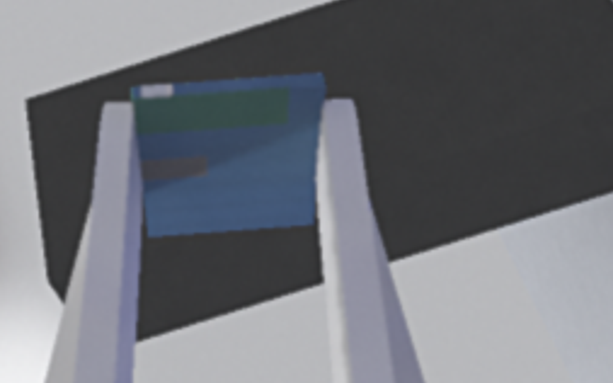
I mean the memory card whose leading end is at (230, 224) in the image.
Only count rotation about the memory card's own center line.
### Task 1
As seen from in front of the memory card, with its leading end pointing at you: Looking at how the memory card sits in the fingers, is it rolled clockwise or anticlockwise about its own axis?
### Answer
Clockwise
